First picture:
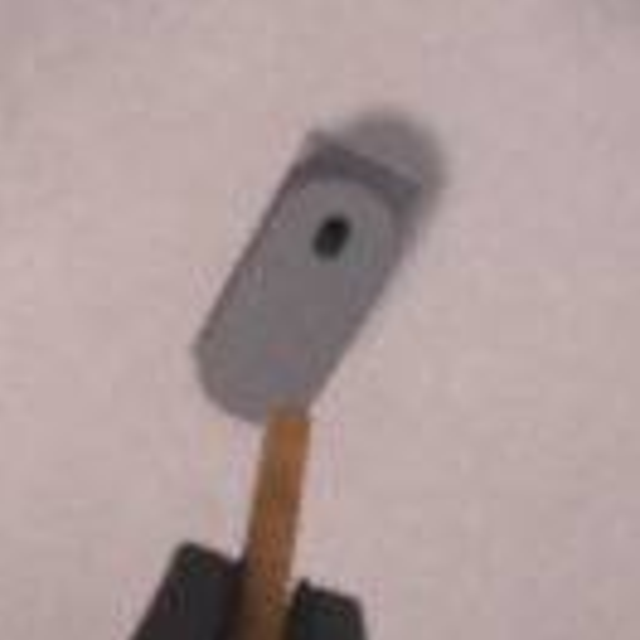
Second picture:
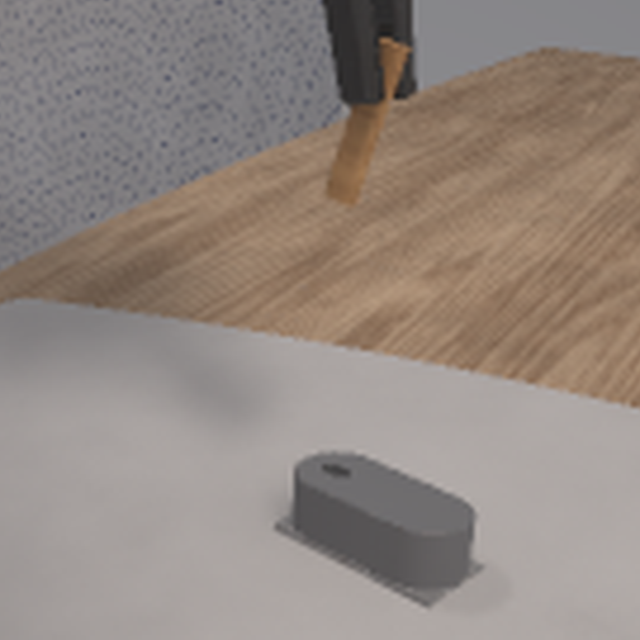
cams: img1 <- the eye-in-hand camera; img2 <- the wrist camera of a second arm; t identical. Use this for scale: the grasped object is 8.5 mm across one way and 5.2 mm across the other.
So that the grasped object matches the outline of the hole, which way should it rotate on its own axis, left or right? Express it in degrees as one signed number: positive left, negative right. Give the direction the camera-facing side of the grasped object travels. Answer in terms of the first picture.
-7
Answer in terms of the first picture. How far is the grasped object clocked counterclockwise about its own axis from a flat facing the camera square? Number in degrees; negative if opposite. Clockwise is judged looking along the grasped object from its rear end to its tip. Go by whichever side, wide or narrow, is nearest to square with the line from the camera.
-12
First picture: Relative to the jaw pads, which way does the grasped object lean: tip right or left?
Left
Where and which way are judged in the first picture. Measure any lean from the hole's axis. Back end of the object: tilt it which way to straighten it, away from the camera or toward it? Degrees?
Toward the camera, 17°
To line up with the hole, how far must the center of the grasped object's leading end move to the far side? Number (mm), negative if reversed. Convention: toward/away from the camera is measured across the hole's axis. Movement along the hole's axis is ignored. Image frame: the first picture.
1.1
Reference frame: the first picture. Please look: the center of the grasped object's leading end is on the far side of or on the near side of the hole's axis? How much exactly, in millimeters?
1.1 mm to the near side
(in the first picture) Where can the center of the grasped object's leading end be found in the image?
[287, 426]
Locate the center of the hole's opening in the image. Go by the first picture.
[331, 237]
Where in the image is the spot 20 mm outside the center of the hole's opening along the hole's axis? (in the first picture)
[326, 280]
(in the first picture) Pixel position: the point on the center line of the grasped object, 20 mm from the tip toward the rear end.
[268, 545]
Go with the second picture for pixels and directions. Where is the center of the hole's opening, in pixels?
[336, 470]
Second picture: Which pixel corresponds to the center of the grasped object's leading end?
[339, 198]
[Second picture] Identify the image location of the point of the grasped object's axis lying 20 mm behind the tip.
[365, 122]
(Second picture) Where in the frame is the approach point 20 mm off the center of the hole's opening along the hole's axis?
[339, 400]
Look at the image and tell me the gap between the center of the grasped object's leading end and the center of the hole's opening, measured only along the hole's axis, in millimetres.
72.8
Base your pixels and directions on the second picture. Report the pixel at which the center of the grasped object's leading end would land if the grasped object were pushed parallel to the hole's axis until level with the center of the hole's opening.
[328, 473]
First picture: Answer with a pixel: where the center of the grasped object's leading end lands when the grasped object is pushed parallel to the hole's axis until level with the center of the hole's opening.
[316, 230]
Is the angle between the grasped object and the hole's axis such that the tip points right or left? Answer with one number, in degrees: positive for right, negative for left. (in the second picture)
-15
